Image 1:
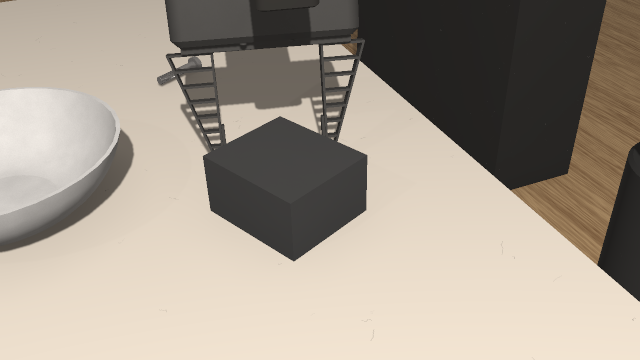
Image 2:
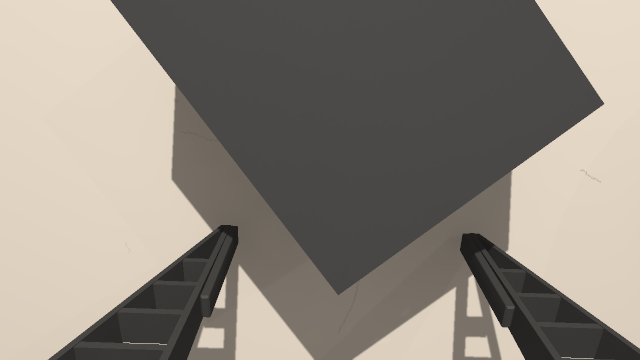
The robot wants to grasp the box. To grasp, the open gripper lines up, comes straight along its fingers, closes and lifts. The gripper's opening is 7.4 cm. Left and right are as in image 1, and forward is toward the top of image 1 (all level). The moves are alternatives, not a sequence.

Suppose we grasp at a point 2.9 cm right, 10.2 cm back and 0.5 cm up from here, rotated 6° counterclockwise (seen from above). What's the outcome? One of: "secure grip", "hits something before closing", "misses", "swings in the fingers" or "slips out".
slips out

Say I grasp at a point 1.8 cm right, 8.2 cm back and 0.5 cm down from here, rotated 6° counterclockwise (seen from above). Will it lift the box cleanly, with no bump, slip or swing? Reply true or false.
false

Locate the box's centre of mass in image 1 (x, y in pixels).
(286, 183)
